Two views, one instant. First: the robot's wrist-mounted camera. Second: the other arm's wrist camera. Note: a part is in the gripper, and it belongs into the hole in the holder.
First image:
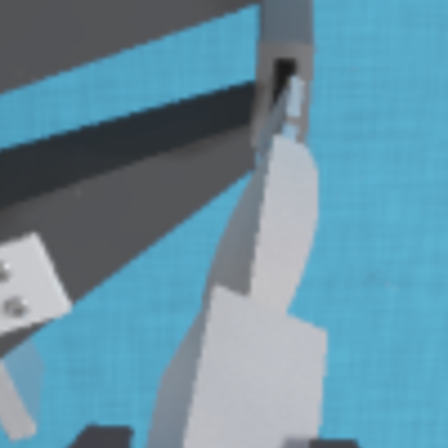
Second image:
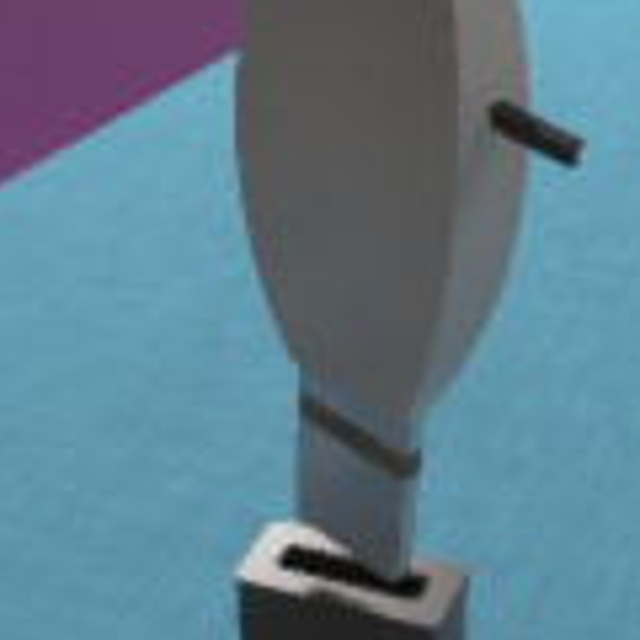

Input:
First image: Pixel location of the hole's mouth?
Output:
(282, 97)
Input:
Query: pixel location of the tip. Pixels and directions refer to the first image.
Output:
(281, 106)
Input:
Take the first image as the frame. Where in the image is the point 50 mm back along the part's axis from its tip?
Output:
(249, 307)
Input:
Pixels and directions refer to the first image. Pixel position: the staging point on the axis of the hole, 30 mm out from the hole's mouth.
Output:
(281, 192)
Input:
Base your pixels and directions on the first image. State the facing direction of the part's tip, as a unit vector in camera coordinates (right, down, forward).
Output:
[0.11, -0.61, 0.79]
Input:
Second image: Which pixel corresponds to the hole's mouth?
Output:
(352, 572)
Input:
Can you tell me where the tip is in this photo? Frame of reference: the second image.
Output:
(351, 544)
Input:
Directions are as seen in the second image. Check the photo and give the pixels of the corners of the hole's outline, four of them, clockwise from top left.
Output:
(292, 546), (425, 579), (414, 598), (279, 564)
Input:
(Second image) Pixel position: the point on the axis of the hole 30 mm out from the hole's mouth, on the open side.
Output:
(350, 265)
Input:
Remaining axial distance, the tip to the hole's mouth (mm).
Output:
3 mm
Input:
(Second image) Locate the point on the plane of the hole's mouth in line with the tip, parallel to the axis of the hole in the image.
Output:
(351, 572)
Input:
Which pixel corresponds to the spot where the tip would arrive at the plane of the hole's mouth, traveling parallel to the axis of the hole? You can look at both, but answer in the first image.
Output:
(281, 97)
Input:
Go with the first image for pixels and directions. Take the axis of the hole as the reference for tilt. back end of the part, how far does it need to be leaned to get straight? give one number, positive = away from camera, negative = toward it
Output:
-5°
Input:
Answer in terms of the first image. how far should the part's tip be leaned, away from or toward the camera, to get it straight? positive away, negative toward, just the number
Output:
+5°
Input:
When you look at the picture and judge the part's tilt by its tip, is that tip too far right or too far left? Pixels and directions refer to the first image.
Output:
The tip is too far right.
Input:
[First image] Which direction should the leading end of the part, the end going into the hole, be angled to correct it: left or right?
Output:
left
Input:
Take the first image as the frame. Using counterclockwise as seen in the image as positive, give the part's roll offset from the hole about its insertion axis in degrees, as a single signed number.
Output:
-22
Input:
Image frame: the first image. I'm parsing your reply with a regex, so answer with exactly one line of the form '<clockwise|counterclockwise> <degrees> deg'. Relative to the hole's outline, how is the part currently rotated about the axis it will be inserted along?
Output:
clockwise 22 deg
